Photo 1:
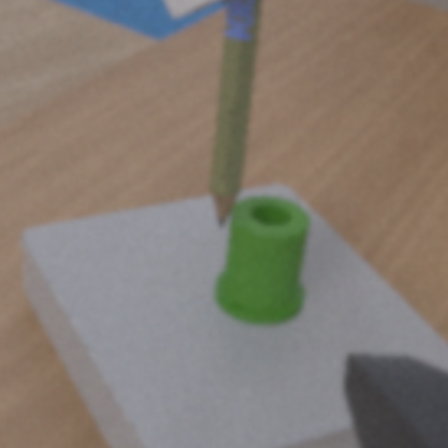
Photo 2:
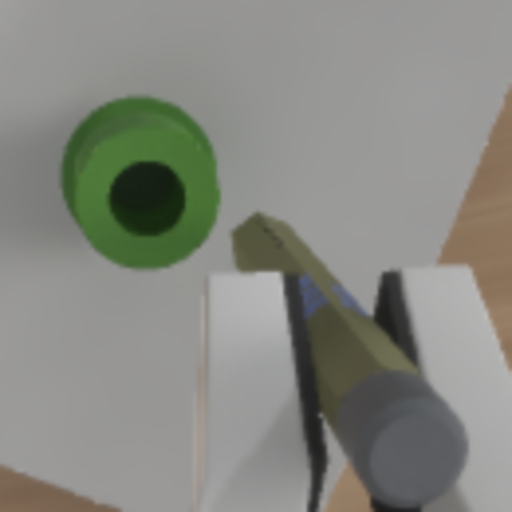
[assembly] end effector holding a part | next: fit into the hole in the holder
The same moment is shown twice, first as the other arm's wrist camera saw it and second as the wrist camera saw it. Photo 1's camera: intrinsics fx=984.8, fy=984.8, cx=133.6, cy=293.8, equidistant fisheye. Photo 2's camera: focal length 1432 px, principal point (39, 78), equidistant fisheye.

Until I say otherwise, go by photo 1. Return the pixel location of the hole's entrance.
(271, 214)
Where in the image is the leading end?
(221, 227)
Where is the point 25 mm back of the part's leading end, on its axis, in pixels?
(230, 137)
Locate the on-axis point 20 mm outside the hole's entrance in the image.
(280, 146)
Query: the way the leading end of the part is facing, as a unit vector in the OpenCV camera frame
[-0.04, 0.81, 0.59]
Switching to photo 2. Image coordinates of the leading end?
(250, 229)
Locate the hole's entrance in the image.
(147, 199)
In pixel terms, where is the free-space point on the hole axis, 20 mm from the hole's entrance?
(155, 223)
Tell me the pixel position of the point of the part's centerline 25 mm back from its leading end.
(275, 263)
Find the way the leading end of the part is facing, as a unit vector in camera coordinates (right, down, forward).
[0.02, -0.07, 1.00]
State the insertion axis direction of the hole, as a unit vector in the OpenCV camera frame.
[0.02, -0.07, 1.00]
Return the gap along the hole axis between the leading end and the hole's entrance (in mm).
0.2
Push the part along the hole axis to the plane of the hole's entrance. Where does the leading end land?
(250, 228)
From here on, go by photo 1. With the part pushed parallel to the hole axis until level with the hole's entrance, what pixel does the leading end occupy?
(221, 227)
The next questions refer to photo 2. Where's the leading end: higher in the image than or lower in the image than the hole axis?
lower
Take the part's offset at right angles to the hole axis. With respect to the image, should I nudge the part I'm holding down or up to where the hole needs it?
up
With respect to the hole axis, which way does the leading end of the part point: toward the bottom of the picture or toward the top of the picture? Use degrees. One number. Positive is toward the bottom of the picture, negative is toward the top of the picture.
0
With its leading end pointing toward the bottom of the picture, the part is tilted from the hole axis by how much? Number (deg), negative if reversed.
0
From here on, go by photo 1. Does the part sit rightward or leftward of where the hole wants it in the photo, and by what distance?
Leftward, 12.1 mm
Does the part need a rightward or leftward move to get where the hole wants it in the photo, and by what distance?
Rightward, 12.1 mm
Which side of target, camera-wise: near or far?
Near.
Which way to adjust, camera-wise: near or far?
Far.
